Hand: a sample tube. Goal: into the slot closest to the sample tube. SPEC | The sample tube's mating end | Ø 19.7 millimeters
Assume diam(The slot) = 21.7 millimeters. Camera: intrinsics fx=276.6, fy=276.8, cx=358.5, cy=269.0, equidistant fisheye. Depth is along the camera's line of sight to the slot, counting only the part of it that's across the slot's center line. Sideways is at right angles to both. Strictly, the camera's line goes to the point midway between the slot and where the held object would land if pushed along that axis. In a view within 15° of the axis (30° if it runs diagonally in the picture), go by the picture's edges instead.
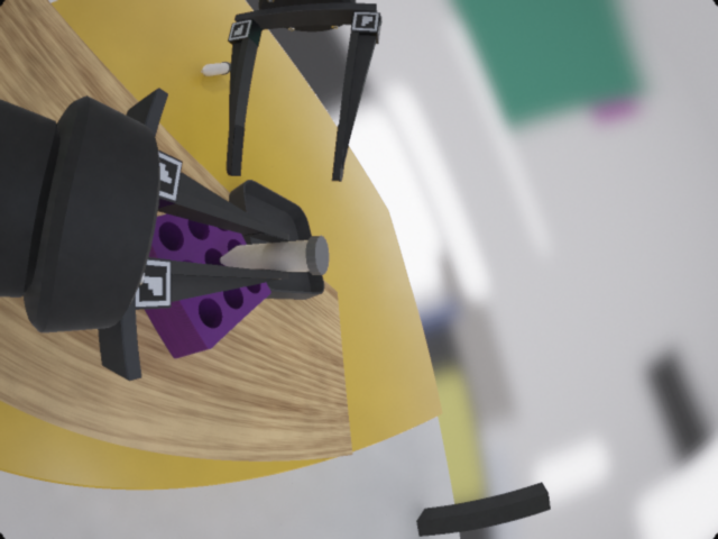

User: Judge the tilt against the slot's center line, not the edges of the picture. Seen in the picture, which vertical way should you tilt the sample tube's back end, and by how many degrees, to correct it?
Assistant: Up, 19°
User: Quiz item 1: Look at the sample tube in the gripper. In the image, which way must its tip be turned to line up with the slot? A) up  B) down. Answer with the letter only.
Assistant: B
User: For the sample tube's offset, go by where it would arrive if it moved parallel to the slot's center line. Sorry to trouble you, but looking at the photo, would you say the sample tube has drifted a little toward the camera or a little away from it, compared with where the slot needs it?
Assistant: away
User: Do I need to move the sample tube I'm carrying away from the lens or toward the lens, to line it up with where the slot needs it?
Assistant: I need to move it toward the lens.
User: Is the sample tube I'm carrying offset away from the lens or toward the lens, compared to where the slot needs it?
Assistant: It's offset away from the lens.
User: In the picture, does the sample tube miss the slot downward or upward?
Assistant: It misses downward in the picture.
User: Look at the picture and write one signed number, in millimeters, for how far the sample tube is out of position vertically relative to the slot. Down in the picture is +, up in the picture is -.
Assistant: +1.8 mm
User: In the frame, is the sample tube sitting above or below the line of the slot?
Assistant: Below
